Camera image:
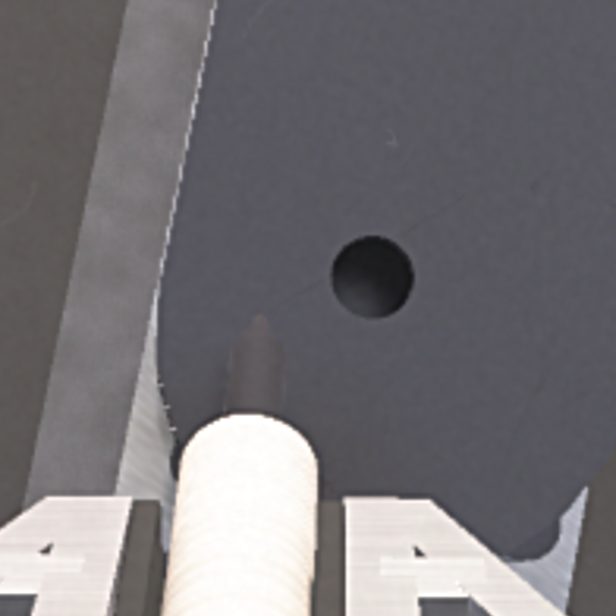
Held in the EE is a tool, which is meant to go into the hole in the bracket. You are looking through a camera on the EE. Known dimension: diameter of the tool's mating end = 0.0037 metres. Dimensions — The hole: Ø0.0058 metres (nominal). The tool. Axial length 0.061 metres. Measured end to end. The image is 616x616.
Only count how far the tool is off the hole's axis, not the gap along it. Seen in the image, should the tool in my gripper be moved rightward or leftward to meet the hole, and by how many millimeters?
Rightward, 8 mm

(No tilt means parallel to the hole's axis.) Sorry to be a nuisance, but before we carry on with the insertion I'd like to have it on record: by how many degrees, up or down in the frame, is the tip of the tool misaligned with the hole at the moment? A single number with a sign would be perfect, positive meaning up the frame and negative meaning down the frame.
+35°

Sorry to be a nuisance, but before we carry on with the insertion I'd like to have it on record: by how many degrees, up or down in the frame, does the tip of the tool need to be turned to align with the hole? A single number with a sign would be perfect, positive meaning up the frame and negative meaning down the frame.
-35°

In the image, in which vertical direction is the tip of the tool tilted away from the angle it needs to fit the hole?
Up

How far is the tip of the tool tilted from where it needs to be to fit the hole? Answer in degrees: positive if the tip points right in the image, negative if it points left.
+4°

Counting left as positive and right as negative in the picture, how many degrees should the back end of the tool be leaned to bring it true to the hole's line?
-4°

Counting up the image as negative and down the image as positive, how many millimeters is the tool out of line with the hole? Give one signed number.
+3 mm
